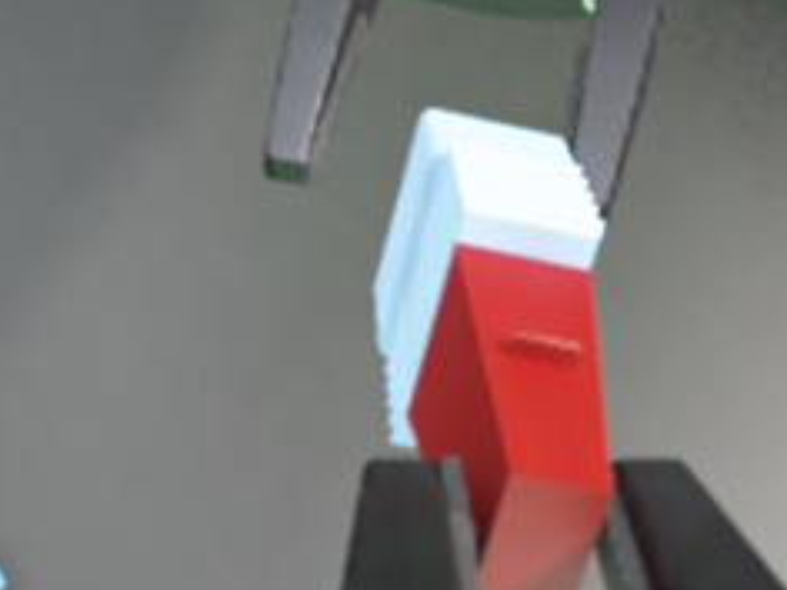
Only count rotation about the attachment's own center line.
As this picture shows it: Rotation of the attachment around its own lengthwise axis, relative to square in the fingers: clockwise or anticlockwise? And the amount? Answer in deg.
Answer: clockwise, 13°

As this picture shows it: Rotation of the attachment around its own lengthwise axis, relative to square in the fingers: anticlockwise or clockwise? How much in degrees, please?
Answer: clockwise, 13°

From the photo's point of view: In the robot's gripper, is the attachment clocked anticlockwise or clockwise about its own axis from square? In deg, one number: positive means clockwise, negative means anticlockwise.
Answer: +13

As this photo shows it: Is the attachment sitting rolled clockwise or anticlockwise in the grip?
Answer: clockwise
